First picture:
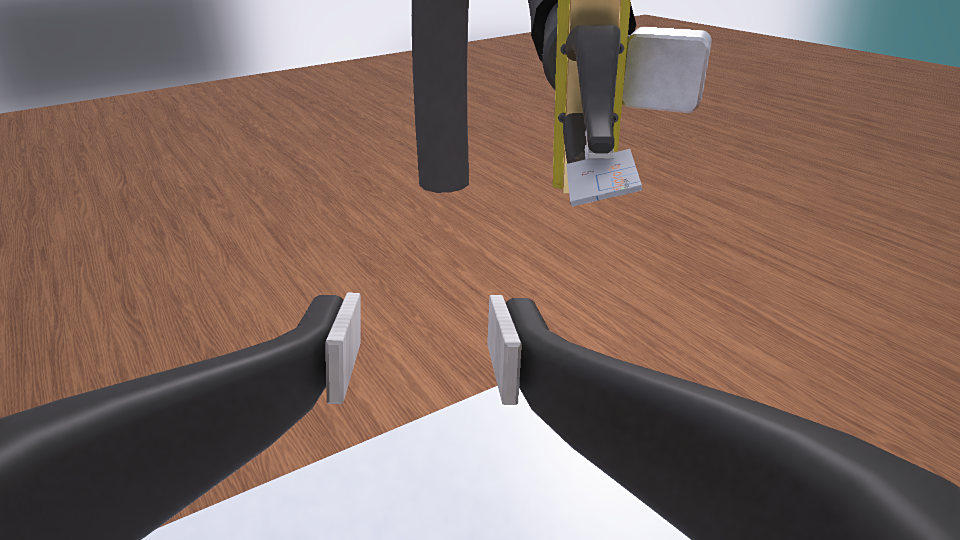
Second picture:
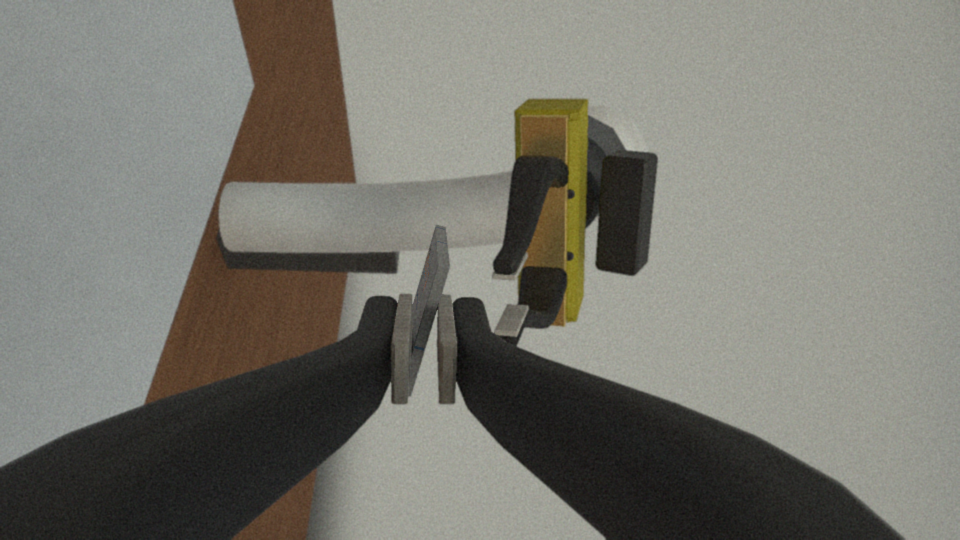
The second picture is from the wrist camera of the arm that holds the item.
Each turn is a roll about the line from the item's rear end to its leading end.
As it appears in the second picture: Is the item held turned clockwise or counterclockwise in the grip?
clockwise
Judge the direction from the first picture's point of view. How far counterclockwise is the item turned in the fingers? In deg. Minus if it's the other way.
15
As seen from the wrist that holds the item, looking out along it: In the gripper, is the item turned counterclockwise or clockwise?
clockwise
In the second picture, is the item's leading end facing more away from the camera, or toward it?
away
